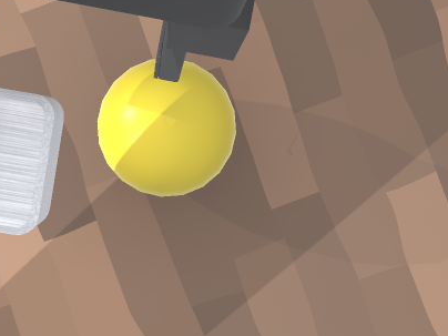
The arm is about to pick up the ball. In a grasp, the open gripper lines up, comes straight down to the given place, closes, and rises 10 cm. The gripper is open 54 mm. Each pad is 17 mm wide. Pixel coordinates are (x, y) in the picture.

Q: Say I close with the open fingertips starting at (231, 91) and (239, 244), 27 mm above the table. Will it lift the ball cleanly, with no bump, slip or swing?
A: No.
